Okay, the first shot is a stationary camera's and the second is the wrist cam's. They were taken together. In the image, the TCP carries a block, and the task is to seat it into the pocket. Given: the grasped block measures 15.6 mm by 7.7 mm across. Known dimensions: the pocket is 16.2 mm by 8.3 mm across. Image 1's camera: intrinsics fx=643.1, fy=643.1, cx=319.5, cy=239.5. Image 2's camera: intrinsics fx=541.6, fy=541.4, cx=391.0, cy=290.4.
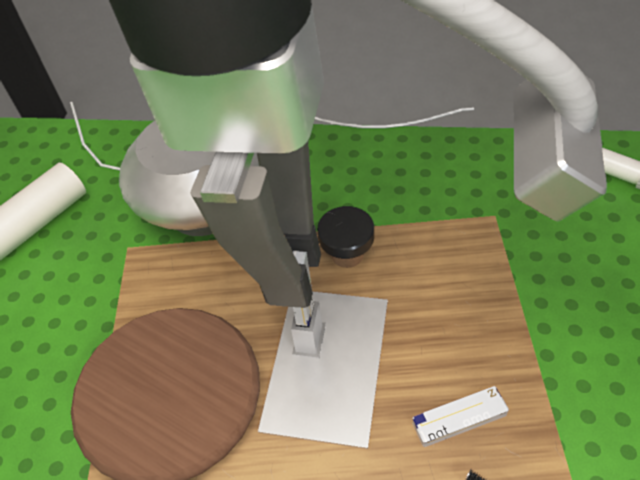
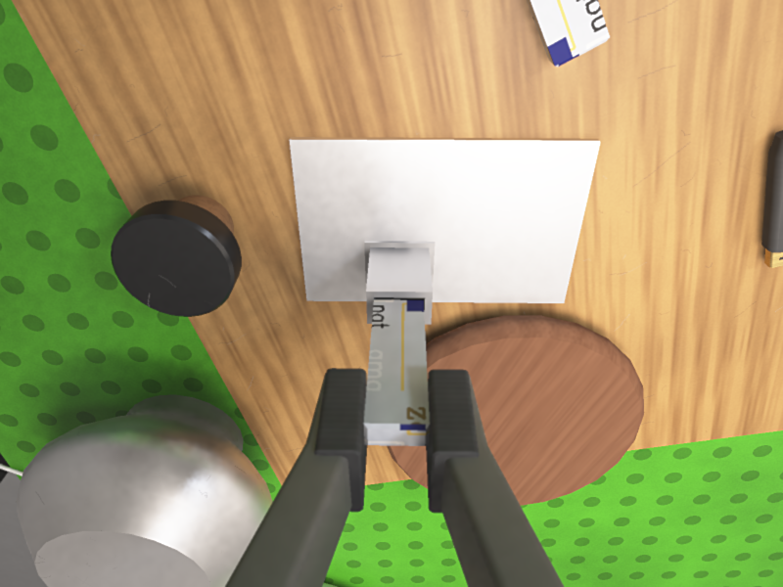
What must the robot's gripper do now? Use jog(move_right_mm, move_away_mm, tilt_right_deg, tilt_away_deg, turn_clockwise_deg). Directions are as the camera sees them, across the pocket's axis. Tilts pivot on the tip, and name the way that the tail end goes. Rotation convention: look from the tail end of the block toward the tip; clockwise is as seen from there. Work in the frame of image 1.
jog(-0.2, -0.1, 0, 0, 0)
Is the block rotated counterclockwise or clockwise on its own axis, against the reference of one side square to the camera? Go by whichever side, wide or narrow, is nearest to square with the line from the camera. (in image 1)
Clockwise
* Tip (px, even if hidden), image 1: (305, 314)
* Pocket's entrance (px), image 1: (305, 315)
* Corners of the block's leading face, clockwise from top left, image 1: (302, 304), (312, 305), (308, 325), (298, 324)
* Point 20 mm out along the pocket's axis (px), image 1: (301, 296)
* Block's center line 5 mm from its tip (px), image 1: (304, 310)
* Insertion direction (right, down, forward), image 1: [0.07, 0.62, 0.78]
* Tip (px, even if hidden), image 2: (398, 308)
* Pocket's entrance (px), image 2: (399, 308)
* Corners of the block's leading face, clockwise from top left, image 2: (376, 300), (420, 301), (420, 315), (377, 315)
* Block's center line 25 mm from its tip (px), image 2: (397, 361)
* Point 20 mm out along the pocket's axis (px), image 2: (398, 349)
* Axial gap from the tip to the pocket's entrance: 0.2 mm
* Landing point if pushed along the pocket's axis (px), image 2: (398, 307)
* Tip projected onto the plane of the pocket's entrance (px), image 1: (305, 314)
